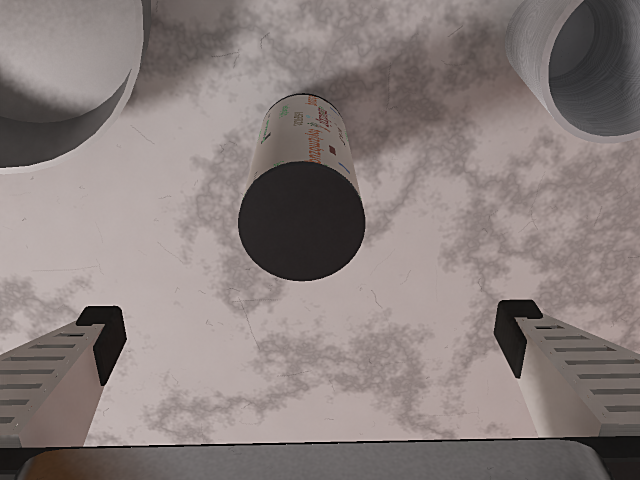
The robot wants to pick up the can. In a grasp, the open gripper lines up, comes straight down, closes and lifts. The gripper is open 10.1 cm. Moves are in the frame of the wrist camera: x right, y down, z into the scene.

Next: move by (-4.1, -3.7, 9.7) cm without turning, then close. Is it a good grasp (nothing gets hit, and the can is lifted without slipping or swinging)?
No

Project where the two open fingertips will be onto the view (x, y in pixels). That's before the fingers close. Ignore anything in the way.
(106, 208) and (336, 205)

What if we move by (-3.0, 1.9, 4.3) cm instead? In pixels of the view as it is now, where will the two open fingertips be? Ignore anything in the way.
(81, 360) and (373, 355)

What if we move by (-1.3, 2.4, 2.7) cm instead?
(113, 386) and (430, 381)

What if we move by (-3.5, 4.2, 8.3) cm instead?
(108, 395) and (351, 391)
